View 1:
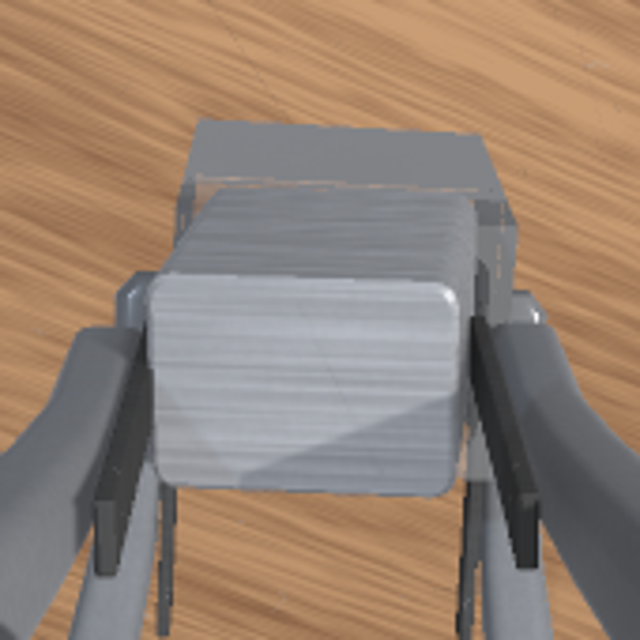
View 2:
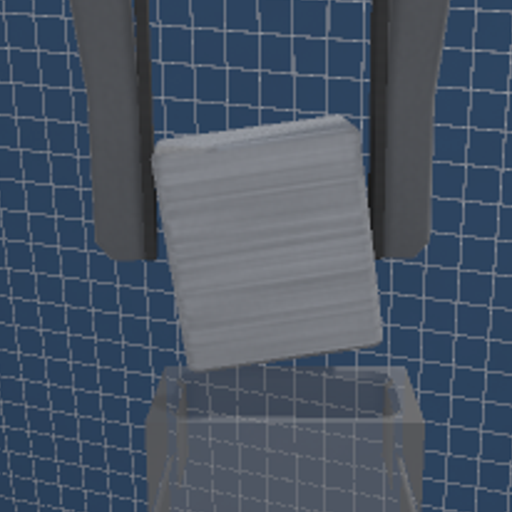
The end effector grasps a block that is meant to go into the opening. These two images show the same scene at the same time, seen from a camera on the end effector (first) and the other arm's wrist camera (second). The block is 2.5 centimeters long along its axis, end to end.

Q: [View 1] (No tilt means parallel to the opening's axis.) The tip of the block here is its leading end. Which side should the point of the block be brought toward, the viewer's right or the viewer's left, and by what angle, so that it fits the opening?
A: The viewer's left, 8°
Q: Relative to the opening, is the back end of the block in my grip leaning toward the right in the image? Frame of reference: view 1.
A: No
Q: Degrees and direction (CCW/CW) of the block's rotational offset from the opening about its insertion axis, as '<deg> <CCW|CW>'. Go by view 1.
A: 4 CCW
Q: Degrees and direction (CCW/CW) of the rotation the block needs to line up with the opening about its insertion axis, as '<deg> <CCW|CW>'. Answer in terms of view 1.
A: 4 CW
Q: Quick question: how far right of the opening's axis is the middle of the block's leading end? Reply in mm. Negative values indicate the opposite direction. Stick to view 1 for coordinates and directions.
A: 0.5
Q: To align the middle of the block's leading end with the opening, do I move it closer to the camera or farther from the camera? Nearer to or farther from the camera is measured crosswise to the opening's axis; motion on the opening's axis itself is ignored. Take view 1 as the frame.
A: Farther
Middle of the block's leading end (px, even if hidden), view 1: [342, 283]
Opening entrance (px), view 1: [339, 348]
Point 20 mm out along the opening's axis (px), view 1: [344, 432]
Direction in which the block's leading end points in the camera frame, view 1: [0.08, -0.27, 0.96]
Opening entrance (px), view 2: [285, 392]
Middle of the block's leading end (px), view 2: [283, 342]
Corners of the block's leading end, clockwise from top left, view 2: [193, 339], [364, 314], [381, 346], [192, 374]
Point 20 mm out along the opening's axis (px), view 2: [285, 220]
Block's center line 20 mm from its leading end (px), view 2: [258, 177]
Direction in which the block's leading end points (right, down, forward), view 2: [0.12, 0.92, 0.37]
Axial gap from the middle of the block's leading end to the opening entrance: 4.2 mm
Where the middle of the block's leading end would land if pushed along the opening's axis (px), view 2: [283, 375]
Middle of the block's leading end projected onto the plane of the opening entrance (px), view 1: [341, 268]
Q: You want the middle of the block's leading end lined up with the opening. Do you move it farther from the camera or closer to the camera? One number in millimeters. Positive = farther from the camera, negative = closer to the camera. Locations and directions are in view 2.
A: -7.4
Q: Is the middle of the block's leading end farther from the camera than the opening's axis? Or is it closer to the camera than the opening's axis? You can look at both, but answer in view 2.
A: Farther
